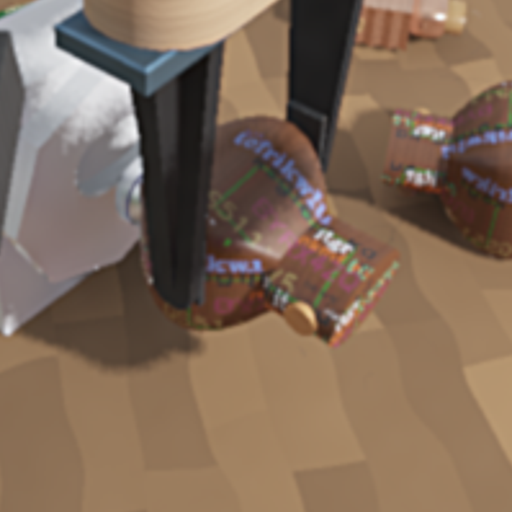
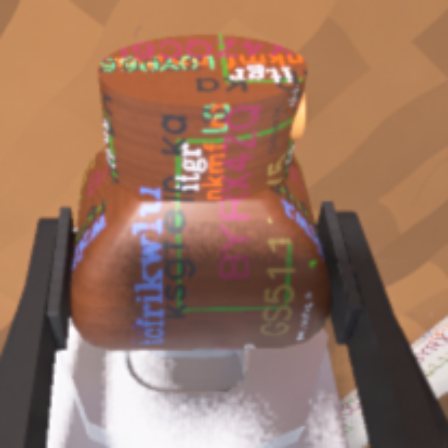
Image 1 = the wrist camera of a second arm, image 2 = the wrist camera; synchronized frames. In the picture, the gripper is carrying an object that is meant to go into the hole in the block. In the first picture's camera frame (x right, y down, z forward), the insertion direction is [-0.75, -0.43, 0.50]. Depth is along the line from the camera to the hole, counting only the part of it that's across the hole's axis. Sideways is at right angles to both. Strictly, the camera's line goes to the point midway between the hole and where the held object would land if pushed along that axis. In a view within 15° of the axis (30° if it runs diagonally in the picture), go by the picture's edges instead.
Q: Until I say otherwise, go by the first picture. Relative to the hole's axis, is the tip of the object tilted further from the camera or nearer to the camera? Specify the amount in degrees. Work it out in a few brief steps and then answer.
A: Tip at (149, 174)
50 mm back along its center line: (296, 257)
If it were straight, that would be at (287, 266)
The difference has a component of 3.8 px further from the camera
At about 1.49 px/mm, that's 3.8 / 1.49 = 2.6 mm
Its back end leans asin(2.6 / 50) = 3° that way, so its tip points nearer to the camera
Answer: Nearer, 3°
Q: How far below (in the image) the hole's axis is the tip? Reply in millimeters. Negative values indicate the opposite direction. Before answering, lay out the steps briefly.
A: Tip at (149, 174), hole at (119, 153)
Gap along the axis ≈ 12.2 mm
Pushed straight in, it lands at (118, 154)
Its miss has a component of 1.1 px toward the bottom of the picture
Scale that way ≈ 3.51 px/mm
Offset = 1.1 / 3.51 = 0.3 mm
Answer: +0.3
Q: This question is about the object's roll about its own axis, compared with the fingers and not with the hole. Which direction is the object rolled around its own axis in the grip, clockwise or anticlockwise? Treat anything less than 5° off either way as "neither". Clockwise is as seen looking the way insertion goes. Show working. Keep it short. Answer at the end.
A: Across its tip, its midline runs from (115, 201) to (180, 148)
Square in the fingers, that would run from (115, 201) to (180, 148)
So it's rolled about 0°
Answer: neither
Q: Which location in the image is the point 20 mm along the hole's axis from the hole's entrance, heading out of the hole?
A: (169, 186)
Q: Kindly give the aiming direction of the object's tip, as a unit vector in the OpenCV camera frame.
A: [-0.80, -0.40, 0.45]
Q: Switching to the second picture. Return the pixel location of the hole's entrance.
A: (186, 353)
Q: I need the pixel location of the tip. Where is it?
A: (192, 326)
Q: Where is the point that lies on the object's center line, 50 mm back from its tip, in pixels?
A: (198, 169)
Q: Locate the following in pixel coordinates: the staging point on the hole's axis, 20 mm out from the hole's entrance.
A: (194, 307)
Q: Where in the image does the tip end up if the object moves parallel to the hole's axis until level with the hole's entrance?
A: (187, 353)
